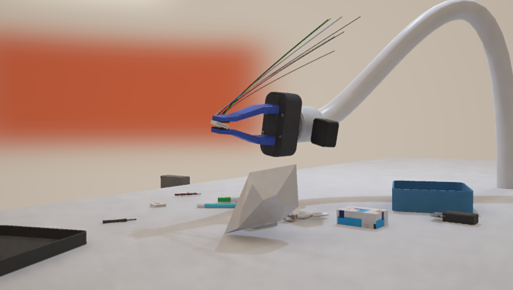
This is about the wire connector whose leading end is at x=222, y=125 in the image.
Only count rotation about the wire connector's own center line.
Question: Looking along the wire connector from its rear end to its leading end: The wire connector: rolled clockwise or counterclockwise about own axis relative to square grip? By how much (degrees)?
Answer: 15° counterclockwise
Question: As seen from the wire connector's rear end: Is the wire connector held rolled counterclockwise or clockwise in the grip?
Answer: counterclockwise
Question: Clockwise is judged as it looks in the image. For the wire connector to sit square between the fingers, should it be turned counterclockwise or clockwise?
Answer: counterclockwise
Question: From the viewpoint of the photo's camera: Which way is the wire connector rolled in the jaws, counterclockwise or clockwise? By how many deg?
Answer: 15° clockwise
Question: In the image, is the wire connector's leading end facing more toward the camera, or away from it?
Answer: toward
